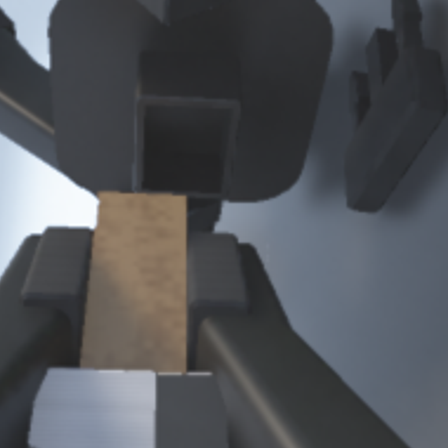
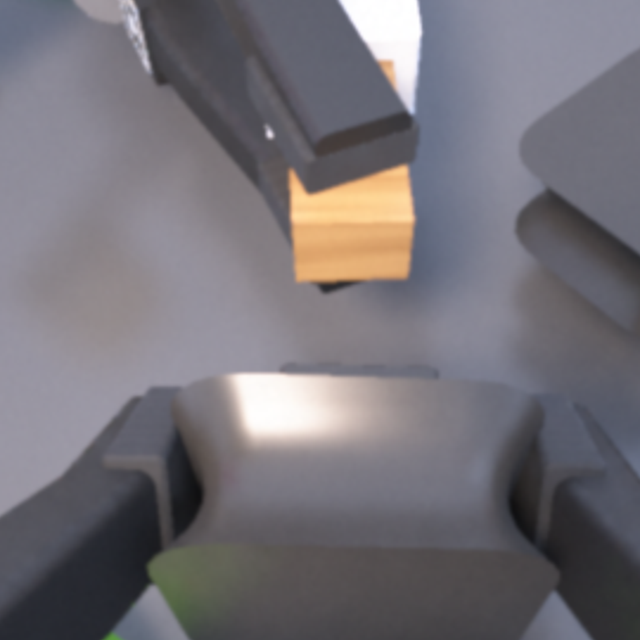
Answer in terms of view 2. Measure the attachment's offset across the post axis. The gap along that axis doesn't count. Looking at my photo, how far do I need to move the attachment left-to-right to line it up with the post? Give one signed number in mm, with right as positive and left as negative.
+1 mm
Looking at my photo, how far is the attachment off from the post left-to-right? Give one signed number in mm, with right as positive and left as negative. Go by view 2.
-1 mm
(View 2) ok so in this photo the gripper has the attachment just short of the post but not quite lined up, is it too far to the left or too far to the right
too far to the left
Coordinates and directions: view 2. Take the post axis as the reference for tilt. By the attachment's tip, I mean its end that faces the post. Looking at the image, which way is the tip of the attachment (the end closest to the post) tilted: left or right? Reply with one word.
right
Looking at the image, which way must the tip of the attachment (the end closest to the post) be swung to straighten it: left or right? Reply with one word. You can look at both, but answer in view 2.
left
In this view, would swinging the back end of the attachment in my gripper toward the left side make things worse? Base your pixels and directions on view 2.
Yes
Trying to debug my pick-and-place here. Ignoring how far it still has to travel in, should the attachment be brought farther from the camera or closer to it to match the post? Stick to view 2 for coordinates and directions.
Closer
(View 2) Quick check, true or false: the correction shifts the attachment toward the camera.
True
